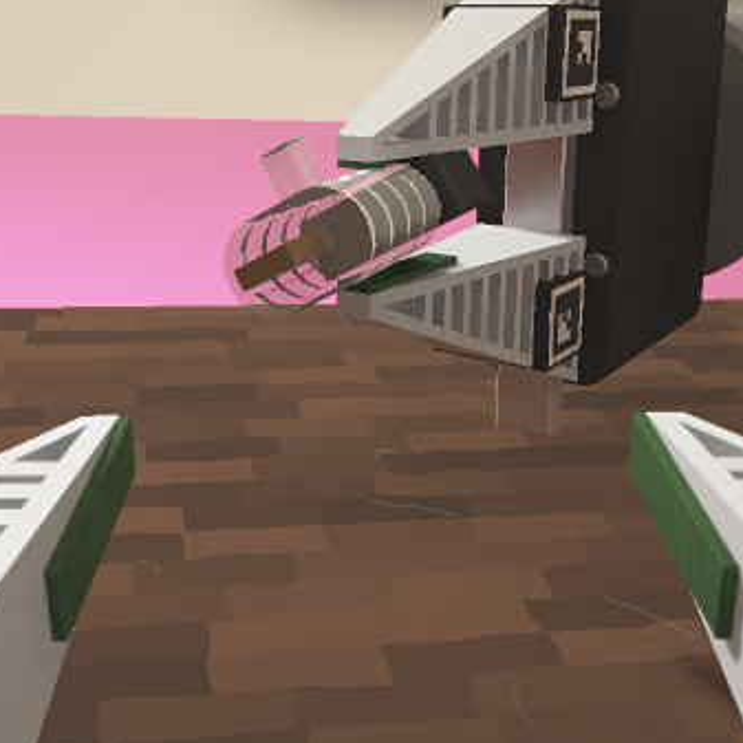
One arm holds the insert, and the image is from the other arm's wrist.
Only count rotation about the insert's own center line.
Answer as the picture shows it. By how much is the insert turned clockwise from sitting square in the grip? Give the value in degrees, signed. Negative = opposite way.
-29.6
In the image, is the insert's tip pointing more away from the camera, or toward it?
toward
